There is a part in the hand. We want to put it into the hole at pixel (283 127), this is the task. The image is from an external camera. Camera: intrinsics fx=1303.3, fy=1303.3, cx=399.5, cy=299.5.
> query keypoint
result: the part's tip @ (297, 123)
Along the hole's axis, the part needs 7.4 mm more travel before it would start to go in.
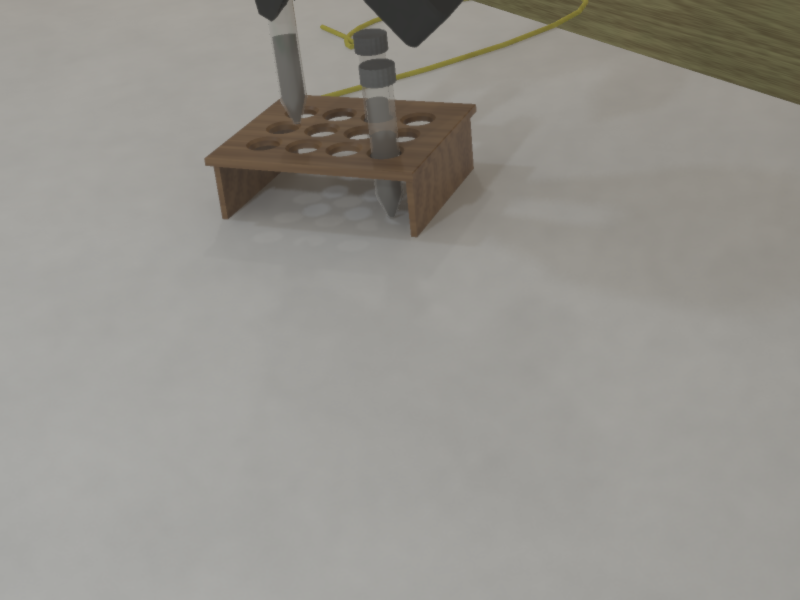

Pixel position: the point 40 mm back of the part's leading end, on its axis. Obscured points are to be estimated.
(283, 36)
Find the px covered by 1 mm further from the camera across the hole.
0.7
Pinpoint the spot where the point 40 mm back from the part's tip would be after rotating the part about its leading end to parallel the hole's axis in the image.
(286, 39)
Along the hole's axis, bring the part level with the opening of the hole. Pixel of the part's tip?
(299, 138)
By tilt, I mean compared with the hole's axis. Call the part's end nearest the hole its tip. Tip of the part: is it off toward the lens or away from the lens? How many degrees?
Toward the lens, 11°
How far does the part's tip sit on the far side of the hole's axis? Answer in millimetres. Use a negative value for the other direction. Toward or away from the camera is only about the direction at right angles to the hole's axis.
-17.1
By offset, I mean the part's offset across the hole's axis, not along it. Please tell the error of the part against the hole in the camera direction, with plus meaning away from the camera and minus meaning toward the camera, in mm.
-17.1 mm
